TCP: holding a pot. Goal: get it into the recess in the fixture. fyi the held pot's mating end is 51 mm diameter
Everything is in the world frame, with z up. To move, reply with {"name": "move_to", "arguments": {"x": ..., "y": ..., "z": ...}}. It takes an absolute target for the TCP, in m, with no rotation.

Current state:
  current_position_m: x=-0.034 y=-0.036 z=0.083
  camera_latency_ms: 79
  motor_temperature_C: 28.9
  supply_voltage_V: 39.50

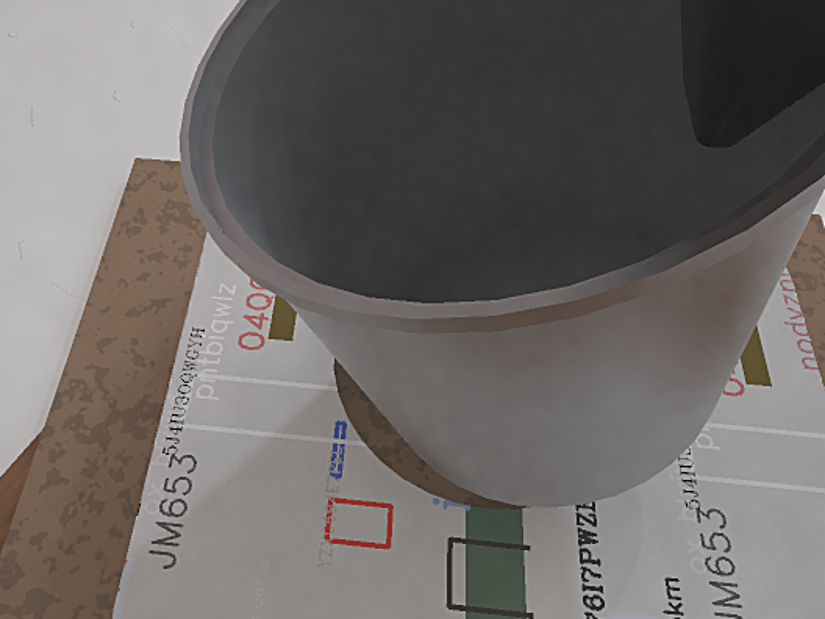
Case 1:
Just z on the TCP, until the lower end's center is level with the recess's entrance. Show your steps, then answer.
Now at x=-0.034 y=-0.036 z=0.083
Move by x=0.000 y=0.000 z=-0.012
x: -0.034 + 0.000 = -0.034
y: -0.036 + 0.000 = -0.036
z: 0.083 - 0.012 = 0.071
Answer: {"name": "move_to", "arguments": {"x": -0.034, "y": -0.036, "z": 0.071}}
